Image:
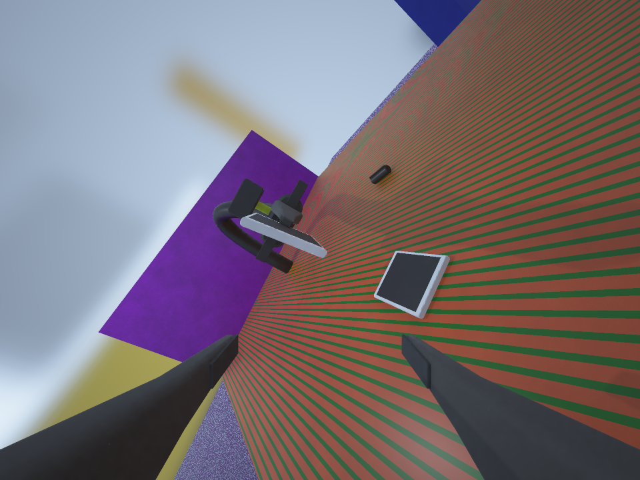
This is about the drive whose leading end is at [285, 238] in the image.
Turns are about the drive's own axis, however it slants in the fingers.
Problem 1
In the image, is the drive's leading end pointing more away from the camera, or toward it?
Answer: Toward
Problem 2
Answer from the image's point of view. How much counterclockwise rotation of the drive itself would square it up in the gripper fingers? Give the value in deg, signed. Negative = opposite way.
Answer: -6
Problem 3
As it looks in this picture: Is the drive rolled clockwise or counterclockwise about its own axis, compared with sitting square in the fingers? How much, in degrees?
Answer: Counterclockwise, 6°
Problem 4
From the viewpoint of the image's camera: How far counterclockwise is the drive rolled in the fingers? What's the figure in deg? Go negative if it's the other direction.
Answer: 6
